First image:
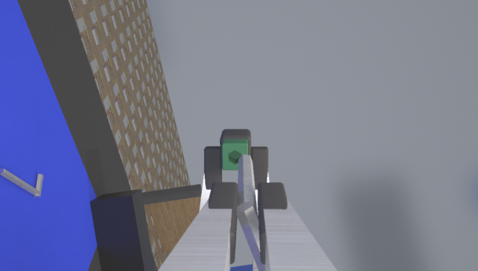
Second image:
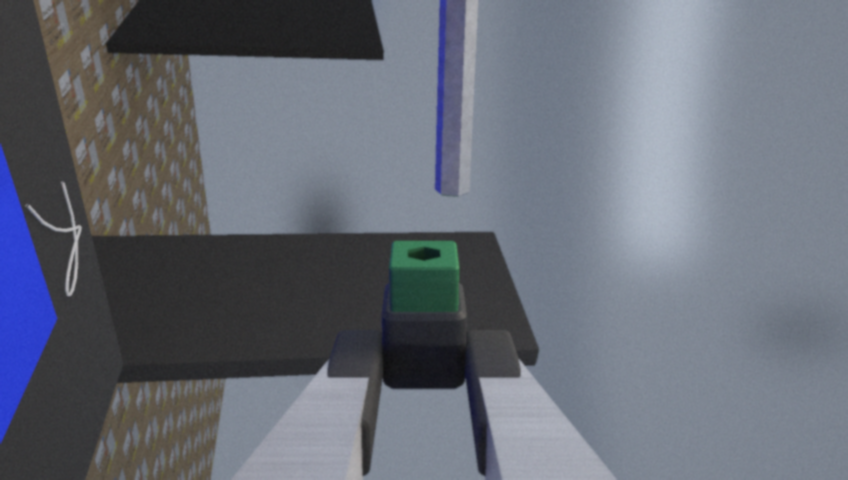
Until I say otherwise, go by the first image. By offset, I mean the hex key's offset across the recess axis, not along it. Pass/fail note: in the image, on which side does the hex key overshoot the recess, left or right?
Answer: Right
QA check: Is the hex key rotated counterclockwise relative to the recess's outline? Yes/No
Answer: Yes
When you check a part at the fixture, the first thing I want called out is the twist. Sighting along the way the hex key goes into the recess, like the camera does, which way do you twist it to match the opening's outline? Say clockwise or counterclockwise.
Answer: clockwise
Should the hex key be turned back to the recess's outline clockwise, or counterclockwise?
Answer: clockwise
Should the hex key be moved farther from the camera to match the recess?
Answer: Yes
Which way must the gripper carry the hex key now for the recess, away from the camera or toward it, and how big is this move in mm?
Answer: Away from the camera, 2.3 mm.
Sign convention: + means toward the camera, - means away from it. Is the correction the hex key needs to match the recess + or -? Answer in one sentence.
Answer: The correction is -.
